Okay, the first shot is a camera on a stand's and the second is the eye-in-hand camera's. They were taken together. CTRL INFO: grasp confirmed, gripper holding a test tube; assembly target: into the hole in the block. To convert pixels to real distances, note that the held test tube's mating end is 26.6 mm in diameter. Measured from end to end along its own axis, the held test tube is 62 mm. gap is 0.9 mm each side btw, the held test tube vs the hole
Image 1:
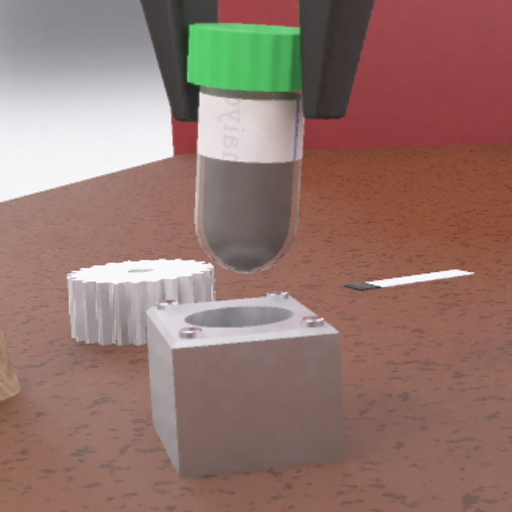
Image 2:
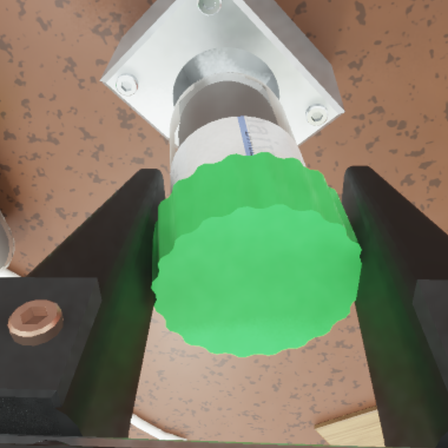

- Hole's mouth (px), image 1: (239, 316)
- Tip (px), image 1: (243, 270)
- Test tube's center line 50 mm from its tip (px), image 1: (253, 77)
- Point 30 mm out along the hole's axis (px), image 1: (232, 200)
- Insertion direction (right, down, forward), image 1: [0.05, 0.99, 0.15]
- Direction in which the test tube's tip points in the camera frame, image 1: [-0.05, 0.97, 0.22]
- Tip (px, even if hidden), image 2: (222, 105)
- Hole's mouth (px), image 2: (225, 99)
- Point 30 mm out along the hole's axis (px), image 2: (220, 159)
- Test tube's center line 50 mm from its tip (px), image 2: (249, 239)
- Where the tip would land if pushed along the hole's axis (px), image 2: (224, 85)
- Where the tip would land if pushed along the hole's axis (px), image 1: (246, 313)

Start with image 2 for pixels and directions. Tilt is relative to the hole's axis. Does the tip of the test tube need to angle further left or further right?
Further right

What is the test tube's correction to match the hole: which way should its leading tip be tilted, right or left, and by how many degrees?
Right, 7.4 degrees

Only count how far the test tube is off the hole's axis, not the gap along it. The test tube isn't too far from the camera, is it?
No, it isn't.

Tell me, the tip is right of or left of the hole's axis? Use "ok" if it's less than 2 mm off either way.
ok

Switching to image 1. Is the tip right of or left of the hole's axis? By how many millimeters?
Right, 2 mm

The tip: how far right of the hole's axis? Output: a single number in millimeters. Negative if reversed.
2
